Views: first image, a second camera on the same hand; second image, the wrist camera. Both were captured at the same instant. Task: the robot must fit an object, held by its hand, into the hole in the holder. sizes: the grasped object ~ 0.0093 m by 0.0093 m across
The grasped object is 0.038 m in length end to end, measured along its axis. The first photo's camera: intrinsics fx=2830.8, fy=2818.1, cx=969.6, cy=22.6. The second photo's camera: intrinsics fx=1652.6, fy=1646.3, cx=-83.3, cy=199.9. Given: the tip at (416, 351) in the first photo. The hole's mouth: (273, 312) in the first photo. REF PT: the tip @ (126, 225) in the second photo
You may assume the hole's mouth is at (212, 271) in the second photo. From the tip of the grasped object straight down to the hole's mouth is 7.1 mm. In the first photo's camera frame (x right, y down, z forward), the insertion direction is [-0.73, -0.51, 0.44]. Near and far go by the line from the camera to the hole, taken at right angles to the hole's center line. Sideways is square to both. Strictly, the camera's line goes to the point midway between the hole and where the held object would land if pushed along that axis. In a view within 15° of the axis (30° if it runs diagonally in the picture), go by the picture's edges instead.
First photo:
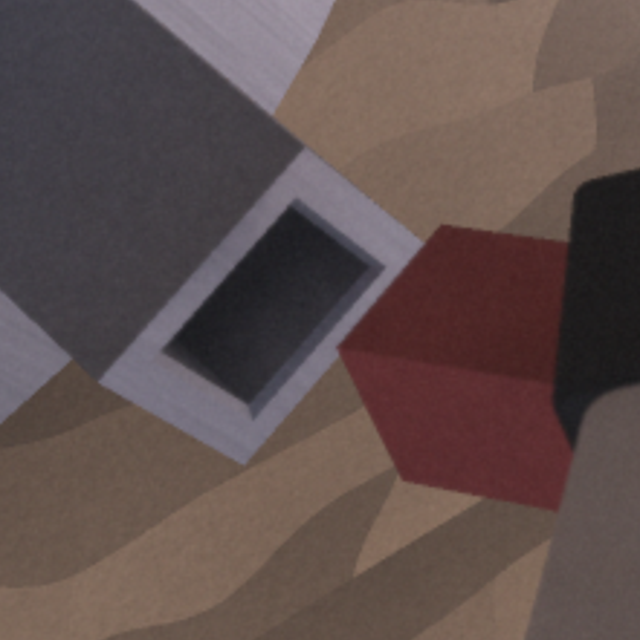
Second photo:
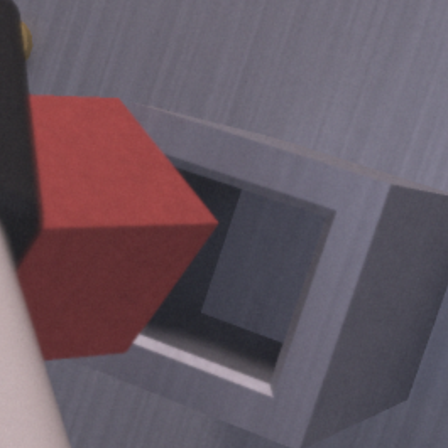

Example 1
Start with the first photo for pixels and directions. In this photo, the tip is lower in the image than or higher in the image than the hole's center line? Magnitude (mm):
higher, 3.2 mm
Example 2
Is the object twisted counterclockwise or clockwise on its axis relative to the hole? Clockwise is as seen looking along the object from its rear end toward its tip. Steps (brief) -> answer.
Across its tip, its midline runs from (364, 414) to (466, 290)
Matched to the hole, that would run from (383, 436) to (448, 267)
So it's rolled about 25° clockwise
=> clockwise
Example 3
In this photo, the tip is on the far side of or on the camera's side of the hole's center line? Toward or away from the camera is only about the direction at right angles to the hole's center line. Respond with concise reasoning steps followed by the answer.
The first photo: tip at (416, 351), hole at (273, 312)
The second photo: tip at (126, 225), hole at (212, 271)
Let g be the gap along the axis, d the offset away from the first photo's camera, and s the offset downward in the first photo
s ≈ -3.2 mm
In the first photo it looks 6.6 mm out along the axis: 0.83 g + 0.55 d + 0.01 s = 6.6
In the second photo it looks -2.6 mm across the axis (down is positive): -0.91 d + 0.42 s = -2.6
Solving: g = 7.1 mm, d = 1.4 mm
=> far side
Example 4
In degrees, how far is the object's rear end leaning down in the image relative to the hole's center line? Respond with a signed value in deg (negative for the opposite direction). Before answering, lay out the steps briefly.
Tip at (416, 351)
10 mm back along its center line: (575, 378)
If it were straight, that would be at (547, 465)
The difference has a component of 82.9 px up in the image
At about 20.67 px/mm, that's 82.9 / 20.67 = 4.0 mm
Its rear end leans asin(4.0 / 10) = 24° that way, so its tip points down in the image
=> -24
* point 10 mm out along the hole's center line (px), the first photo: (399, 423)
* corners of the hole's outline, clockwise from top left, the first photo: (293, 208), (376, 271), (254, 411), (163, 355)
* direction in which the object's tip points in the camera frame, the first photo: [-0.87, -0.08, 0.48]
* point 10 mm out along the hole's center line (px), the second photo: (156, 273)
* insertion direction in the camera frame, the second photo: [0.44, 0.03, 0.90]
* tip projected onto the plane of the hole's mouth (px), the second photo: (168, 227)
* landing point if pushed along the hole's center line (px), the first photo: (328, 274)
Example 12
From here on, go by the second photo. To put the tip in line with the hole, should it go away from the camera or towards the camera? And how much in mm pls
towards, 2.5 mm
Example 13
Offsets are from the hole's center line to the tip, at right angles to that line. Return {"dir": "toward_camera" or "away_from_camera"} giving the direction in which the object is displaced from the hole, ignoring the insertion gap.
{"dir": "away_from_camera"}
